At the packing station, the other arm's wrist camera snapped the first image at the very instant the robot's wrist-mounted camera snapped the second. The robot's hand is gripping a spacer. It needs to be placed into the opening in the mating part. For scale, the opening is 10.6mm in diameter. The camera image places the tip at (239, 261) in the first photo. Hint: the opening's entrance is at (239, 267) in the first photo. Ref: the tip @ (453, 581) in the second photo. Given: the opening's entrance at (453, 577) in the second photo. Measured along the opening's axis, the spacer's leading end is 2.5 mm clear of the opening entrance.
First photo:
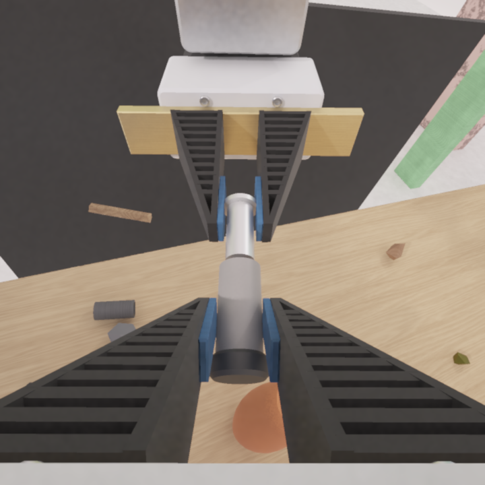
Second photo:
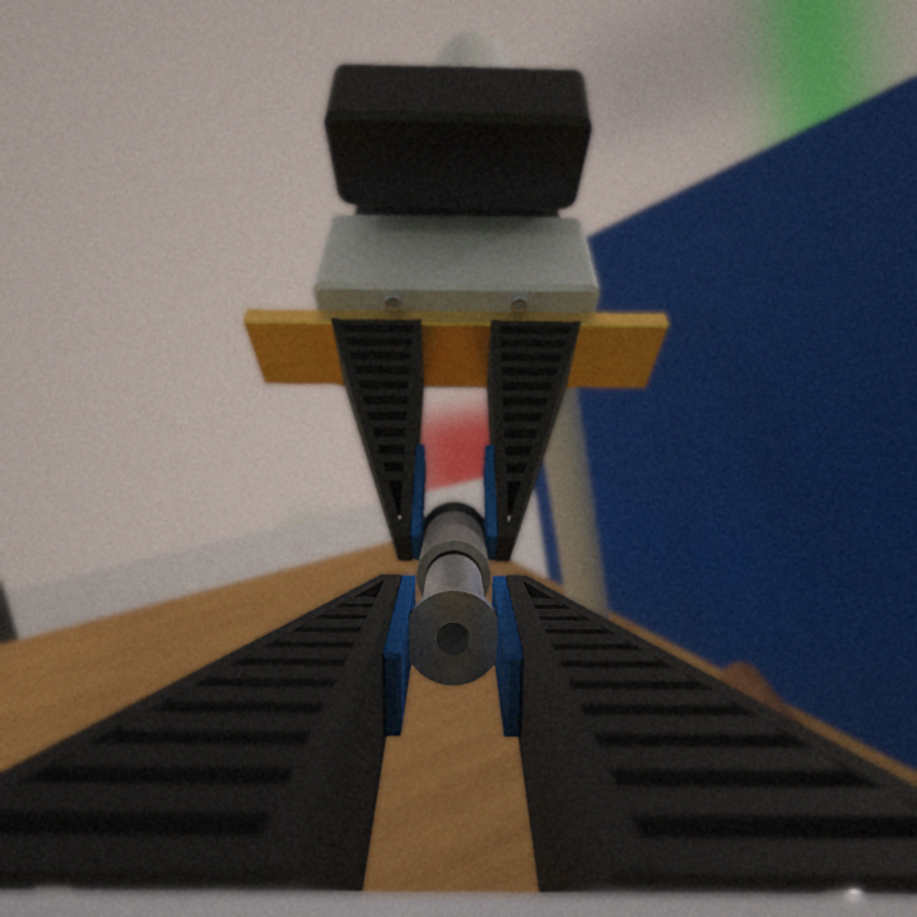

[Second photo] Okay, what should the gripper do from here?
It's lined up and straight, so push it straight in.

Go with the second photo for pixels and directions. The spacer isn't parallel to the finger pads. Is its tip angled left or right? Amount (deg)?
0°
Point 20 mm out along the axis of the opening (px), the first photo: (240, 221)
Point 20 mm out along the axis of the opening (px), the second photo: (453, 617)
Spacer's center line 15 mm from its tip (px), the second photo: (453, 611)
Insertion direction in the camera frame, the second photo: [-0.01, -0.10, 1.00]
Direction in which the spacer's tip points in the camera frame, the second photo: [-0.01, -0.10, 0.99]
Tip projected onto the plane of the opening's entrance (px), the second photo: (453, 577)
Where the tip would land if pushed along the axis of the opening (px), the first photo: (239, 267)
